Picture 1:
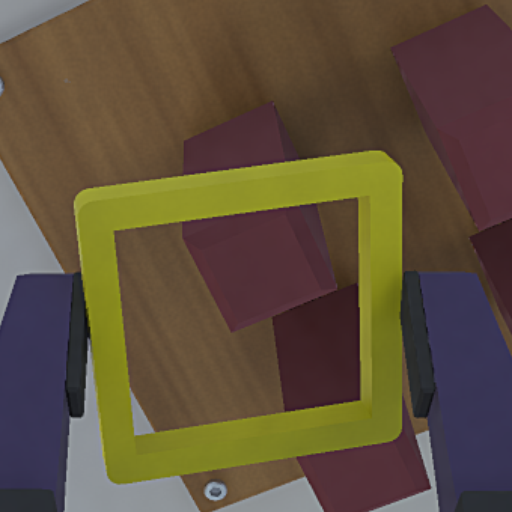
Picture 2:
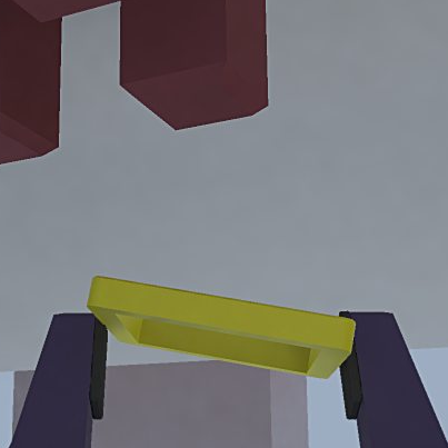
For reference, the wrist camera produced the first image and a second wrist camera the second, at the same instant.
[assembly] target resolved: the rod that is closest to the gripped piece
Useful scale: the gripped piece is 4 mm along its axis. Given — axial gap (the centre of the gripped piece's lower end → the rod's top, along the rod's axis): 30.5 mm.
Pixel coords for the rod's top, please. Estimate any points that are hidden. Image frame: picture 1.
(261,270)
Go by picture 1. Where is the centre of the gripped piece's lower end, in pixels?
(241,313)
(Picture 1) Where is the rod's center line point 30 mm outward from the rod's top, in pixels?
(274,376)
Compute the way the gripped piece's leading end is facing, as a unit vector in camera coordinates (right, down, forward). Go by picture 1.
[-0.15, -0.39, 0.91]
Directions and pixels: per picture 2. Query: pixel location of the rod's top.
(195,108)
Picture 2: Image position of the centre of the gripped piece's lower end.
(224,318)
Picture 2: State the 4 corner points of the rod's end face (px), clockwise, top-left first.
(137,100), (219,82), (251,115), (175,130)
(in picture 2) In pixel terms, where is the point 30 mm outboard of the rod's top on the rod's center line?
(197,304)
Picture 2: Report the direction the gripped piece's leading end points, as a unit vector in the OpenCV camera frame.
[0.19, -0.97, 0.17]
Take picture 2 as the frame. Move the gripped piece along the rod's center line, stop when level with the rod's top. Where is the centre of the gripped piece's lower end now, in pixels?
(221,130)
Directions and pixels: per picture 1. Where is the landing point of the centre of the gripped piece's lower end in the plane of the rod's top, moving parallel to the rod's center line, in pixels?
(232,212)
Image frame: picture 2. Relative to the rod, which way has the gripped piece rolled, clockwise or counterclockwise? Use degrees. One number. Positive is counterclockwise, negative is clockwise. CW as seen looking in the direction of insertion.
-21
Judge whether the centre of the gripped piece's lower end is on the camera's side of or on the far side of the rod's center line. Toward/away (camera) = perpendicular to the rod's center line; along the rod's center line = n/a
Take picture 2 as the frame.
far side
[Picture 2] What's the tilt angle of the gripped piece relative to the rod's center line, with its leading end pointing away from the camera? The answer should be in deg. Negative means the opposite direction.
-1
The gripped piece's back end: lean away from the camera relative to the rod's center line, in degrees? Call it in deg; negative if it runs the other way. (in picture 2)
+1
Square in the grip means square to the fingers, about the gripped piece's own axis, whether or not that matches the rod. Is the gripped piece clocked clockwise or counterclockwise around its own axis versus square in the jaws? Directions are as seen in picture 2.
counterclockwise
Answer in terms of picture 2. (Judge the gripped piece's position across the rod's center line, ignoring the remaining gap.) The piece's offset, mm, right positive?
3.9 mm
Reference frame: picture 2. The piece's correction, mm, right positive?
-3.9 mm
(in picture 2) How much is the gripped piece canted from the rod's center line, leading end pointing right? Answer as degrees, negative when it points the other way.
+11
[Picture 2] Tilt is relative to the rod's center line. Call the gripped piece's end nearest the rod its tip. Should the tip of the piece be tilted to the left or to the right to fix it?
The tip should be tilted to the left.
